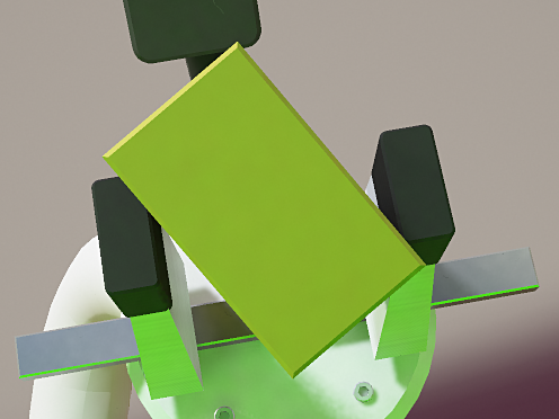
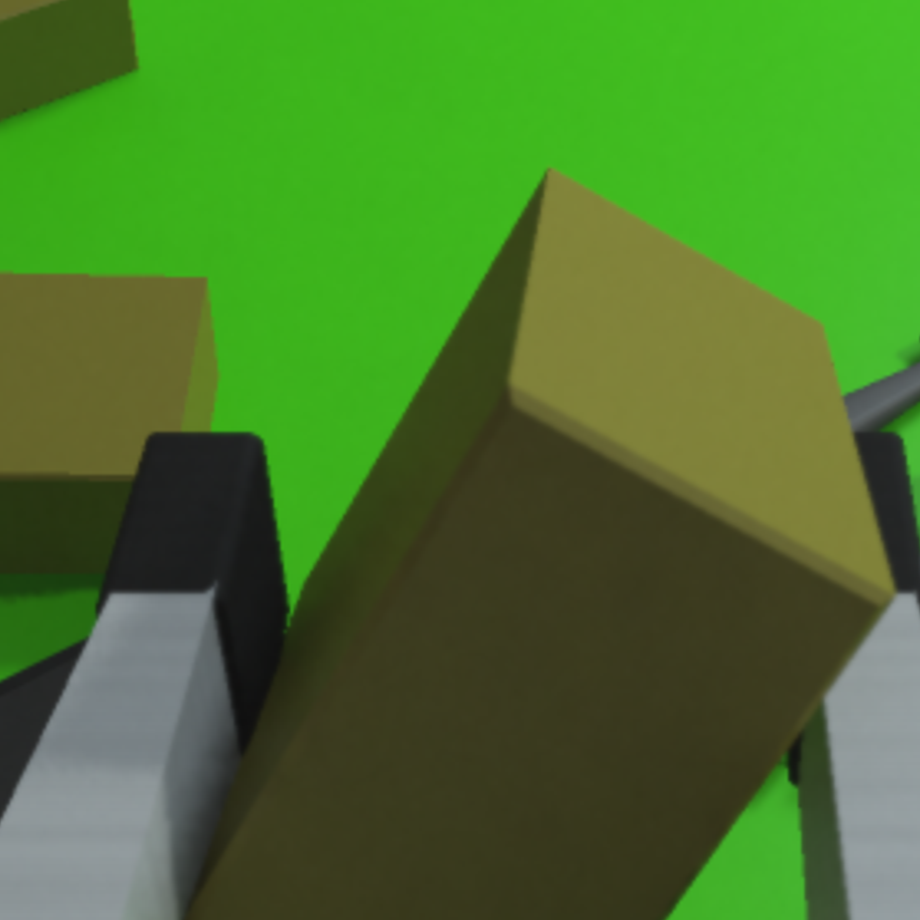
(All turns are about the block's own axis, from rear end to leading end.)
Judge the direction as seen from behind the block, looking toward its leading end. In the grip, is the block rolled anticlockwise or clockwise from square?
Clockwise
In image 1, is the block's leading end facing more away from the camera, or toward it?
Toward
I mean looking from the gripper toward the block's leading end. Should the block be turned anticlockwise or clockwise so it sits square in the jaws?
Anticlockwise
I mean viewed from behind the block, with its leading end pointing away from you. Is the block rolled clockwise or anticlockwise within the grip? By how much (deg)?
31 degrees clockwise
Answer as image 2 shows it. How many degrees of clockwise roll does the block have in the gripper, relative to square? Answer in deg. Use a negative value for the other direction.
31
